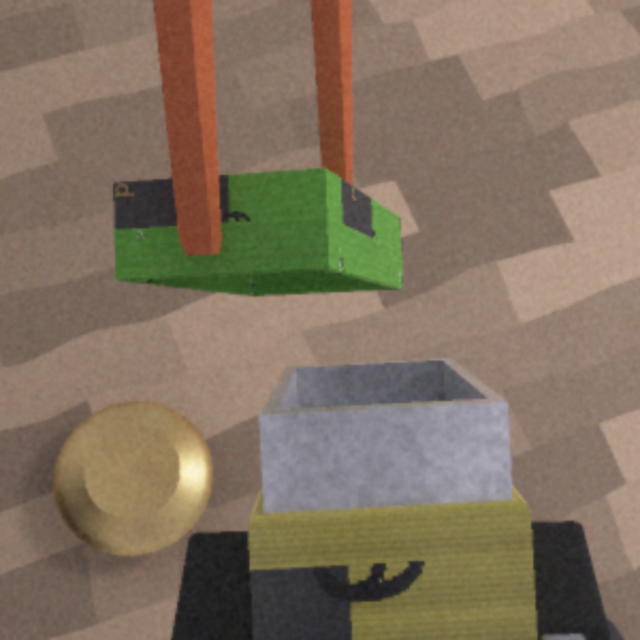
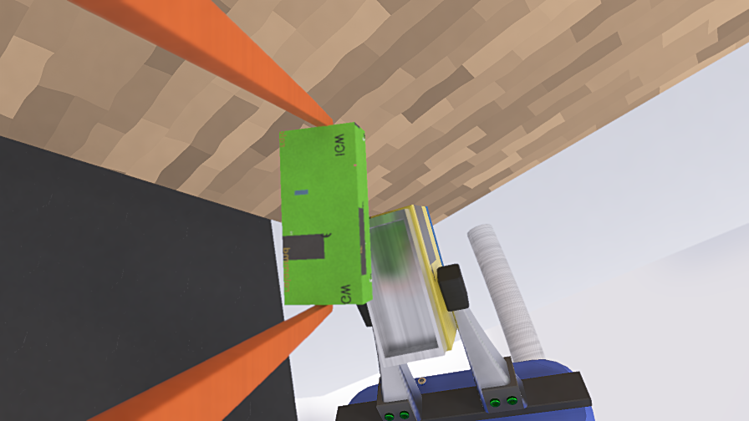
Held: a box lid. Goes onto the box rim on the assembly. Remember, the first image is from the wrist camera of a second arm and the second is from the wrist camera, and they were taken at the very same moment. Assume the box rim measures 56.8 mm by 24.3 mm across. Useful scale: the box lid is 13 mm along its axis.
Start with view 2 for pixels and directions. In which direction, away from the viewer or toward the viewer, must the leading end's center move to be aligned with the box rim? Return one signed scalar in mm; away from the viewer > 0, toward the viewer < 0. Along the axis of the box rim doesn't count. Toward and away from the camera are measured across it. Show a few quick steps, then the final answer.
View 2: leading end at (332, 216), box rim at (394, 288)
View 1: leading end at (282, 285), box rim at (374, 380)
Let g be the gap along the axis, d the offset away from view 2's camera, and s the offset downward in view 2
s ≈ -32.7 mm
In view 2 it looks 1.2 mm out along the axis: 0.27 g + 0.89 d + 0.36 s = 1.2
In view 1 it looks 14.9 mm out along the axis: 1.0 g - 0.01 d - 0.1 s = 14.9
Solving: g = 11.7 mm, d = 11.0 mm
=> -11.0
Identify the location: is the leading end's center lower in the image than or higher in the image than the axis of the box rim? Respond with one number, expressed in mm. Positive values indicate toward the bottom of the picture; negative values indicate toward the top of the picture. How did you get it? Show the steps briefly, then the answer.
Leading end at (332, 216), box rim at (394, 288)
Gap along the axis ≈ 11.9 mm
Pushed straight on, it lands at (343, 216)
Its miss has a component of 84.1 px toward the top of the picture
Scale that way ≈ 2.58 px/mm
Offset = 84.1 / 2.58 = 32.6 mm
=> -32.6
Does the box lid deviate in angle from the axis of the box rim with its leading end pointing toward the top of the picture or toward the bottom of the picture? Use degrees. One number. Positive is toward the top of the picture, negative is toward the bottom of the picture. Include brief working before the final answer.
Leading end at (332, 216)
10 mm back along its center line: (322, 214)
If it were straight, that would be at (322, 216)
The difference has a component of 1.8 px toward the top of the picture
At about 2.88 px/mm, that's 1.8 / 2.88 = 0.6 mm
Its tail end leans asin(0.6 / 10) = 3° that way, so its leading end points toward the bottom of the picture
=> -3
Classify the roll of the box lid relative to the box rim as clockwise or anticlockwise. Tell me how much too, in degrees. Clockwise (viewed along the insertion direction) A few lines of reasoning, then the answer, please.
Across its leading end, its midline runs from (329, 136) to (335, 299)
Matched to the box rim, that would run from (314, 139) to (351, 297)
So it's rolled about 12° clockwise
=> Clockwise, 12°
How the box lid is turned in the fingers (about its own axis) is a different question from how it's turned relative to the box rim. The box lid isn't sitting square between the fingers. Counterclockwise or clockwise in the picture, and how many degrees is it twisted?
Counterclockwise, 4°
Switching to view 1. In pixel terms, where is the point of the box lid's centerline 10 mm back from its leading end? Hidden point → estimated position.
(280, 220)
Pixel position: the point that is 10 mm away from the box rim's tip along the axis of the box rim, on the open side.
(370, 299)
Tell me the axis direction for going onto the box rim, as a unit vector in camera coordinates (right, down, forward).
[0.05, 1.00, -0.01]
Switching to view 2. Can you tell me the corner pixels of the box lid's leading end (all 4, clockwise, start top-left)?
(295, 140), (365, 131), (373, 299), (300, 300)
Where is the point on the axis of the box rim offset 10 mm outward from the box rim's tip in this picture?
(388, 293)
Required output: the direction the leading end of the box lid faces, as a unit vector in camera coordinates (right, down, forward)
[0.26, 0.06, 0.96]
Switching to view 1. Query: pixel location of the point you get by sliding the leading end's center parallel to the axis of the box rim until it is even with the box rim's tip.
(286, 364)
